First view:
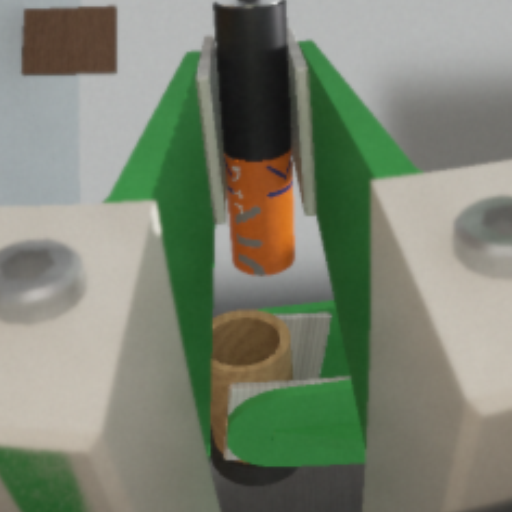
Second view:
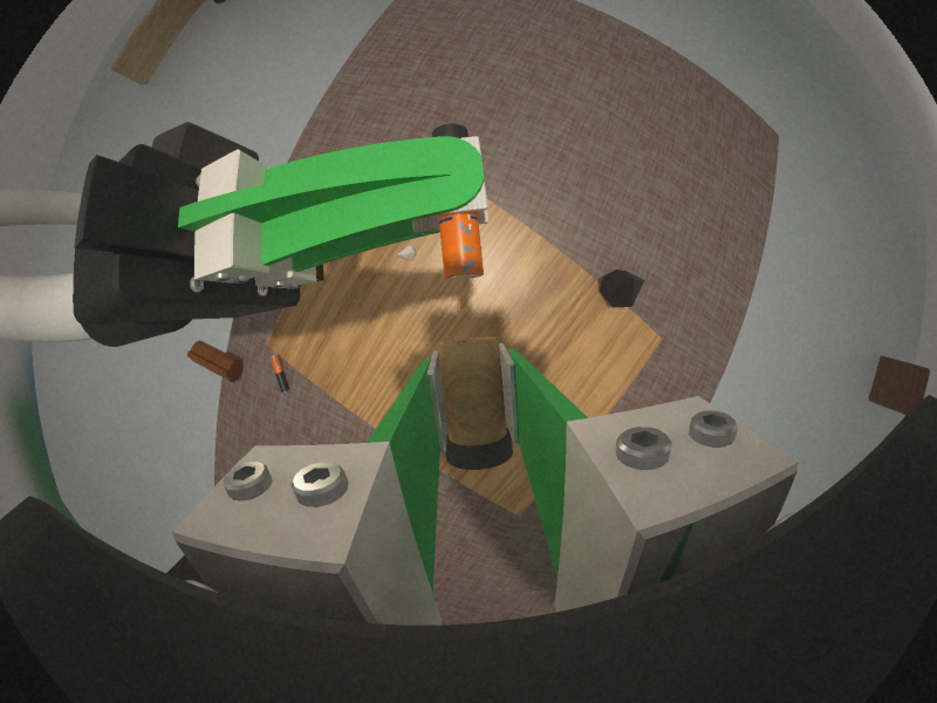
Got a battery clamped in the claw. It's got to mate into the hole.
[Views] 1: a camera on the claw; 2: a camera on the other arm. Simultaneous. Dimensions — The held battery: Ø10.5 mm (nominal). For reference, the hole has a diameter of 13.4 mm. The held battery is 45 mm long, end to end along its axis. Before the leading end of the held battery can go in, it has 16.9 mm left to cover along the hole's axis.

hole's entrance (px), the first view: (242, 338)
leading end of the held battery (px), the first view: (263, 259)
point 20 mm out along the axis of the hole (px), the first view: (230, 250)
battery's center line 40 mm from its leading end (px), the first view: (250, 26)
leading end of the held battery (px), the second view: (464, 277)
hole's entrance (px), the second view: (468, 340)
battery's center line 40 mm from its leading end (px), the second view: (450, 143)
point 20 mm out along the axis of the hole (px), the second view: (461, 269)
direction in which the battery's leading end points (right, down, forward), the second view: [0.10, 0.99, 0.13]
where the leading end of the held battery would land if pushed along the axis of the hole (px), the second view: (470, 340)
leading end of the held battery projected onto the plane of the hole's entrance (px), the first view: (270, 332)
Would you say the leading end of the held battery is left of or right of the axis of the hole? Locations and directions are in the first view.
right
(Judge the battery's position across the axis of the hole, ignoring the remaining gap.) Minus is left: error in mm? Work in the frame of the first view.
5.2 mm
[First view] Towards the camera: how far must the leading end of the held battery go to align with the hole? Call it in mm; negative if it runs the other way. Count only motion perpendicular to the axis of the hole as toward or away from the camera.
+0.8
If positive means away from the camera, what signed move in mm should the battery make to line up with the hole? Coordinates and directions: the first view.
-0.8 mm
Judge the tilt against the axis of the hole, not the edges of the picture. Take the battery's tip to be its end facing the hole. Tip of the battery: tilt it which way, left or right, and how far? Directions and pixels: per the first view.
2° to the right
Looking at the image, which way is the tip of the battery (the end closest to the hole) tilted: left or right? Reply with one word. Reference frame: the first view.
left
